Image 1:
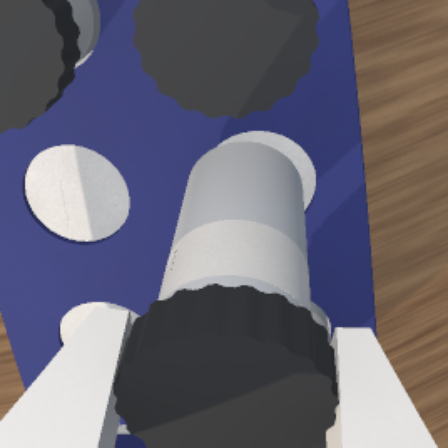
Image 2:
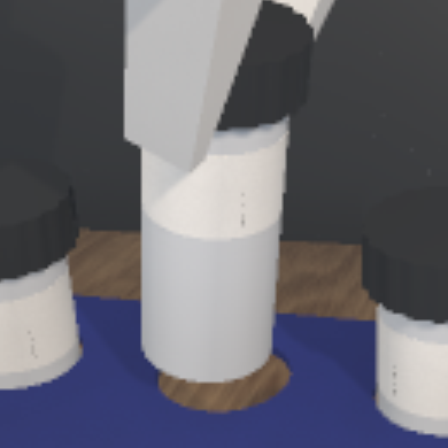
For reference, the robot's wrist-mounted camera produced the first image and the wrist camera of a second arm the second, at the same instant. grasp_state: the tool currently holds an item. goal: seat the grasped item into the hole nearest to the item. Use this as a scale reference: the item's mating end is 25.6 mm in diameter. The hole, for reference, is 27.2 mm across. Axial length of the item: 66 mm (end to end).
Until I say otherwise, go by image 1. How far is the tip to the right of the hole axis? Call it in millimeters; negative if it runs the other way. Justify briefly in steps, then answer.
Tip at [245, 189], hole at [258, 184]
Gap along the axis ≈ 7.4 mm
Pushed straight in, it lands at [246, 177]
Its miss has a component of 12.6 px to the left
Scale that way ≈ 4.3 px/mm
Offset = 12.6 / 4.3 = 2.9 mm
So: -2.9
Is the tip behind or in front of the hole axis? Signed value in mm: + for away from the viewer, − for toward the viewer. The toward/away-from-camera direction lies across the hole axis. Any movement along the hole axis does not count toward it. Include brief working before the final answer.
Image 1: tip at [245, 189], hole at [258, 184]
Image 2: tip at [206, 347], hole at [223, 372]
Let g be the gap along the axis, d the offset away from image 1's camera, and s the offset to the right in image 1
s ≈ -2.9 mm
In image 1 it looks 1.2 mm out along the axis: 0.4 g + 0.92 d + 0.02 s = 1.2
In image 2 it looks 5.2 mm out along the axis: 0.84 g - 0.25 d + 0.49 s = 5.2
Solving: g = 7.3 mm, d = -1.8 mm
So: -1.8
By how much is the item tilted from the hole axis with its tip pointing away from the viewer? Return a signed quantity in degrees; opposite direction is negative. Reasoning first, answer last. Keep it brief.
If it were straight, the item would be seen about 24° from end-on
It's seen about 31° from end-on
Its rear end leans 31 - 24 = 7° away from the viewer, so its tip points toward the viewer
So: -7
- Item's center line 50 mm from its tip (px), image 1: [231, 339]
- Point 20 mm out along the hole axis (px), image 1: [257, 221]
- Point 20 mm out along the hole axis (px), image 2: [217, 286]
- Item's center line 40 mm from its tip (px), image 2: [213, 165]
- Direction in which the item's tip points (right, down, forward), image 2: [-0.05, 0.77, 0.64]
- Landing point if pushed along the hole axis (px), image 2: [209, 378]
